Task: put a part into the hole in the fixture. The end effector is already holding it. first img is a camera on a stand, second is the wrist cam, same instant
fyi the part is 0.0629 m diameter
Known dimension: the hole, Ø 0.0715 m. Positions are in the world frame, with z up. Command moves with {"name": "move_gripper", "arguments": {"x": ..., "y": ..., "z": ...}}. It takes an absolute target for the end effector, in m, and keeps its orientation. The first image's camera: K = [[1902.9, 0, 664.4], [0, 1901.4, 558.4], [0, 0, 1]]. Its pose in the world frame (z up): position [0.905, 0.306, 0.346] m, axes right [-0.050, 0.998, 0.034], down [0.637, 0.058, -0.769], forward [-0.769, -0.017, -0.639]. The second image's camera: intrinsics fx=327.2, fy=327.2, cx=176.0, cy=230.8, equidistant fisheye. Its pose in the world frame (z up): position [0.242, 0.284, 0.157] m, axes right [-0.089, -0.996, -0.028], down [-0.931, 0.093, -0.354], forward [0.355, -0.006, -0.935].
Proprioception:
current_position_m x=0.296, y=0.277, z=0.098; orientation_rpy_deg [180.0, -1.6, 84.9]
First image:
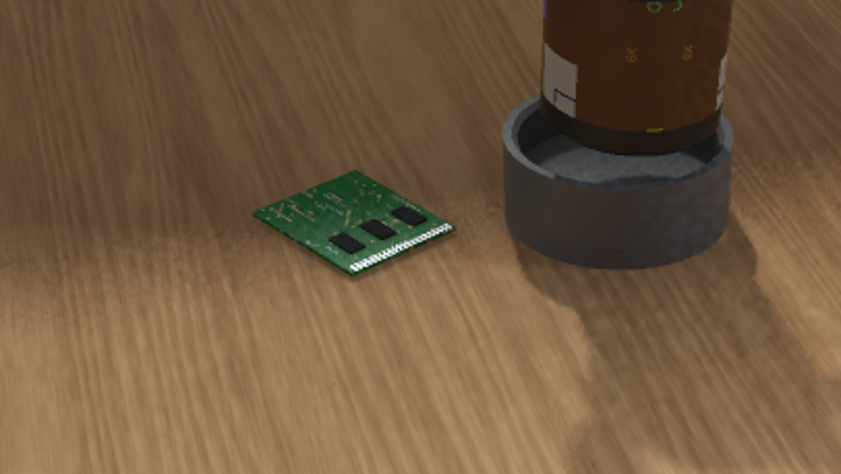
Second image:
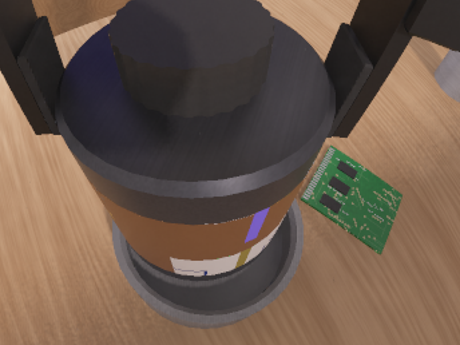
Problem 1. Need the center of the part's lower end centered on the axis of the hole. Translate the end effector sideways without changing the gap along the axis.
{"name": "move_gripper", "arguments": {"x": 0.291, "y": 0.273, "z": 0.098}}

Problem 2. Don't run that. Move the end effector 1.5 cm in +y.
{"name": "move_gripper", "arguments": {"x": 0.296, "y": 0.292, "z": 0.098}}
